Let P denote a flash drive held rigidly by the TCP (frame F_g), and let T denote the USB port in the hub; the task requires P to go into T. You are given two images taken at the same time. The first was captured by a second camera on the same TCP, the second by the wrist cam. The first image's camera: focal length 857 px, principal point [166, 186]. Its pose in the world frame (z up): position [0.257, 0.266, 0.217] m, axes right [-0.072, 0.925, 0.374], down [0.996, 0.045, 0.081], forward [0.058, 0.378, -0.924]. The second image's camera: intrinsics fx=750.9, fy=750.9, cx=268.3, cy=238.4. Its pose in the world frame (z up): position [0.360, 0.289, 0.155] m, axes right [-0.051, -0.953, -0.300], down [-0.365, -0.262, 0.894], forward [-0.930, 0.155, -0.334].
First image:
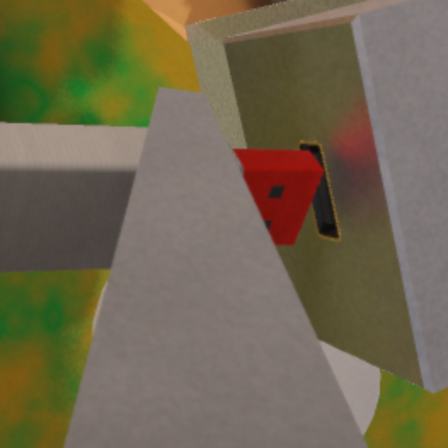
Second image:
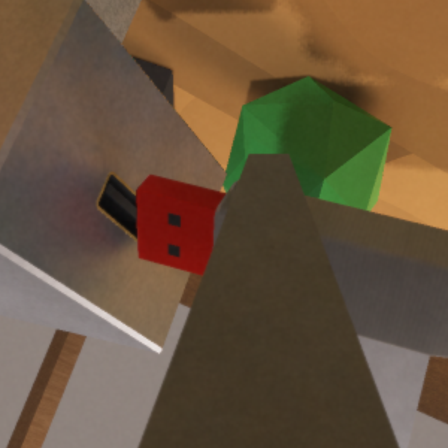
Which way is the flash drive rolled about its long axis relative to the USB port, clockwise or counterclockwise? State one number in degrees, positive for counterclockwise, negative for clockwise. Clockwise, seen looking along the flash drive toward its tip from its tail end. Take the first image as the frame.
-32

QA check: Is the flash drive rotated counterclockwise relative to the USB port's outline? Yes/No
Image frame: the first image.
No

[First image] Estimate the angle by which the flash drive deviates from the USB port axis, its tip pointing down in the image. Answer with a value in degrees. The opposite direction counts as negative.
+16
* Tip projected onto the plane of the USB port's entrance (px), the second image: [126, 214]
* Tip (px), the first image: [302, 198]
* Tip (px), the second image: [143, 216]

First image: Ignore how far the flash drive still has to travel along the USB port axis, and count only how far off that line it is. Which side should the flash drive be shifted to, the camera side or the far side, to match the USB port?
The far side, 1 mm.

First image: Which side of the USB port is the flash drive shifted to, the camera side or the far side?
The camera side, 1 mm.

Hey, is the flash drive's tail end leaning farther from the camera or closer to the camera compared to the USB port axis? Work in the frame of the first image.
Closer
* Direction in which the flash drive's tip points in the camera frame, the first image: [0.93, 0.00, 0.37]
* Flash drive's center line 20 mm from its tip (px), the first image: [156, 198]
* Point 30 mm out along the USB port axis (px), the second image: [319, 236]
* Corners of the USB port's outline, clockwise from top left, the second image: [110, 172], [155, 214], [143, 244], [97, 204]
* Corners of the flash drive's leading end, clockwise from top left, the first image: [310, 149], [325, 170], [295, 246], [281, 224]
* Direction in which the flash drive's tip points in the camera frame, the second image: [-0.95, -0.25, 0.19]
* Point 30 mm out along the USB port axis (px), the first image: [105, 264]
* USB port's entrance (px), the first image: [319, 190]
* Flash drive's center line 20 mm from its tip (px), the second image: [278, 252]
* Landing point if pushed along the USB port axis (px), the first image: [322, 191]
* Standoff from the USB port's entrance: 3 mm
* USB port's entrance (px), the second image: [127, 210]

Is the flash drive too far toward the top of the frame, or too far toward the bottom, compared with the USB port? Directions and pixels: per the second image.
Too far toward the bottom

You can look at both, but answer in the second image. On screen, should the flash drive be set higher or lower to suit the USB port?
higher
